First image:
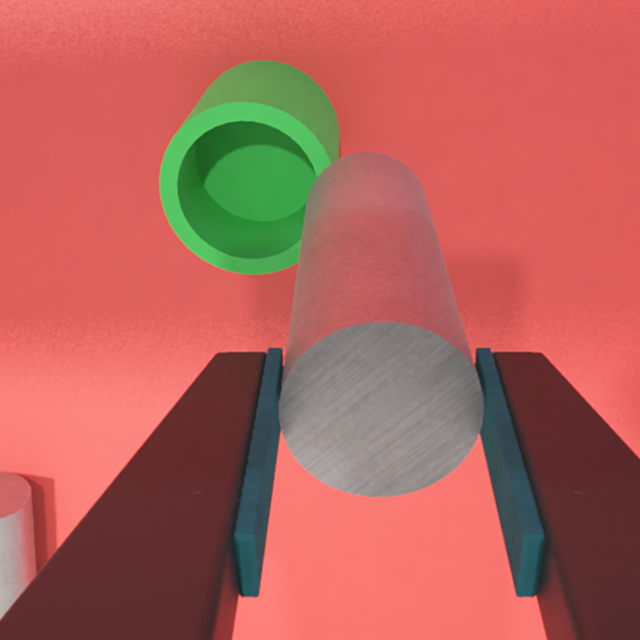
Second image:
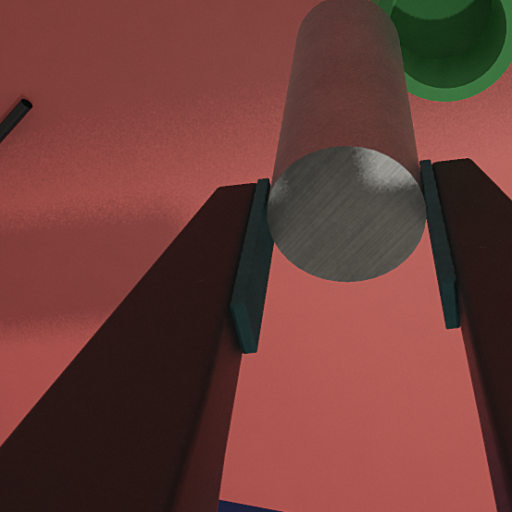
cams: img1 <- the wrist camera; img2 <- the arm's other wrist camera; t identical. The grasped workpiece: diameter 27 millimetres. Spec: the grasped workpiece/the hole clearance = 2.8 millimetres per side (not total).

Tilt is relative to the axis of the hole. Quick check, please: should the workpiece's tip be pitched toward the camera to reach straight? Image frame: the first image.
Yes
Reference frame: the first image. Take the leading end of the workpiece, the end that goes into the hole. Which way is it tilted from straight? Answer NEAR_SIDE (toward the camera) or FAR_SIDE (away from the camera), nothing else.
FAR_SIDE
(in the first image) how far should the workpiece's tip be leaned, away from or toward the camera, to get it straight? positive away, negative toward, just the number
-1.7°
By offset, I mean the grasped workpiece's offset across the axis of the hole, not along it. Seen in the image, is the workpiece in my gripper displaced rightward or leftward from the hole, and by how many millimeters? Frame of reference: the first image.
Rightward, 27.0 mm
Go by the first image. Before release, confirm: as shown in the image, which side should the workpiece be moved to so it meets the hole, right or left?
Left
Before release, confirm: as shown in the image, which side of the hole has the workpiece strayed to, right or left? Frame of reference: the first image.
Right
